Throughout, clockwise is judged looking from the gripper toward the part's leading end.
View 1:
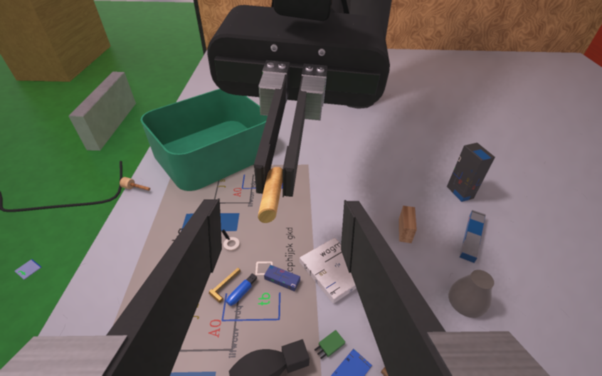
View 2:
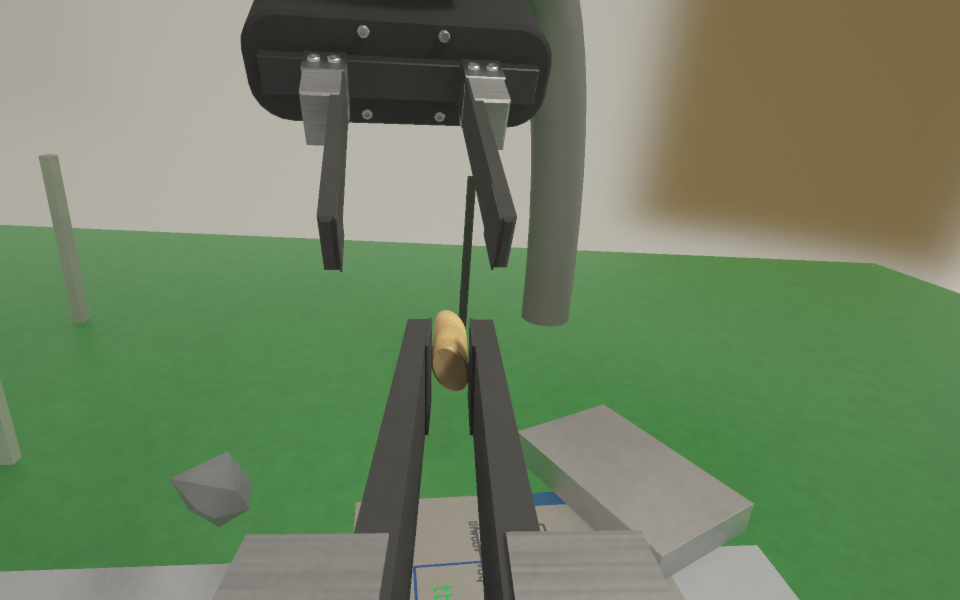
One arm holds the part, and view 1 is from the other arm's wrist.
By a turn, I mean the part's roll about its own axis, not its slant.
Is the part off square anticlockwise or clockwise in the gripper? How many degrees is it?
Anticlockwise, 25°
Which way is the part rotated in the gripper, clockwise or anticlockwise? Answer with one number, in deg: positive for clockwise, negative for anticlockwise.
-25
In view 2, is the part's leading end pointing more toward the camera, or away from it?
Away
